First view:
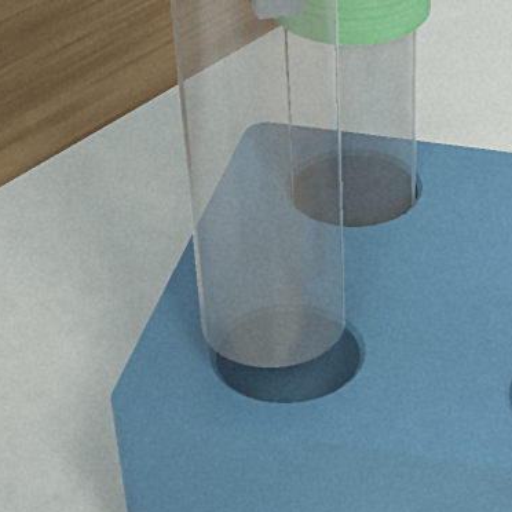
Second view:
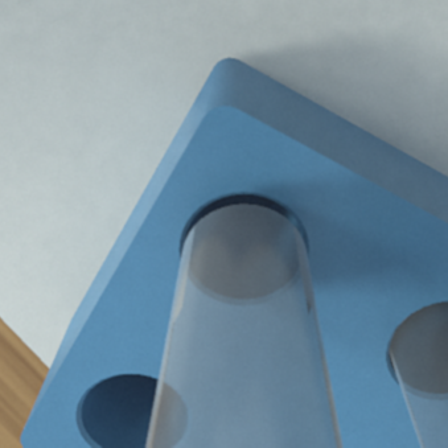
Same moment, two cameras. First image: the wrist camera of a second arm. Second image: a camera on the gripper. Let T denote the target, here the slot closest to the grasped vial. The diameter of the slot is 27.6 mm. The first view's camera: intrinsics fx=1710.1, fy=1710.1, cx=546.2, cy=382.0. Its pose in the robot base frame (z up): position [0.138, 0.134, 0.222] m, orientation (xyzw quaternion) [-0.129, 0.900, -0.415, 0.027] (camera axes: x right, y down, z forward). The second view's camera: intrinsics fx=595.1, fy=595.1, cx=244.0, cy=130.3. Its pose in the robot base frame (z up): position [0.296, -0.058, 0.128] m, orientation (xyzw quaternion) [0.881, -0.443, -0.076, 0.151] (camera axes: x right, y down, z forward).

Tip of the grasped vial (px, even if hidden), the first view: [274, 325]
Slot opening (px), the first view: [288, 351]
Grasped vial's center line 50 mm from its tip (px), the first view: [260, 97]
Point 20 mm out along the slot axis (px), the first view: [283, 268]
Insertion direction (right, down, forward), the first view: [-0.06, 0.75, 0.65]
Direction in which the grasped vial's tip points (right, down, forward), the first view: [-0.06, 0.75, 0.65]
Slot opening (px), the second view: [244, 250]
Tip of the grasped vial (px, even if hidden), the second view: [244, 257]
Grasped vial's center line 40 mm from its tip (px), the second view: [244, 398]
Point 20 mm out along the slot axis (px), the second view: [244, 303]
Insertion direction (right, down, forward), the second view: [0.00, -0.33, 0.94]
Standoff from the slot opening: 7.0 mm
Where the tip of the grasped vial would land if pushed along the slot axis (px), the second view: [244, 241]
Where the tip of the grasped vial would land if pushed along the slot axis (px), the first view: [275, 354]
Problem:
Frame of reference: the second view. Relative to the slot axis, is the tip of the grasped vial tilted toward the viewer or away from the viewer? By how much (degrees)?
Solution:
0 degrees
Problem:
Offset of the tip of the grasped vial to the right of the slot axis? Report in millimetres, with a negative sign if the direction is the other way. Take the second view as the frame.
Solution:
0.1
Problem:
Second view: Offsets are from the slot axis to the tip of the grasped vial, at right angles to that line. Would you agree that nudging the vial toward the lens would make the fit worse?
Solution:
Yes
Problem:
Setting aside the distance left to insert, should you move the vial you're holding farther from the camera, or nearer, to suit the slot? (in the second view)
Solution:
Farther
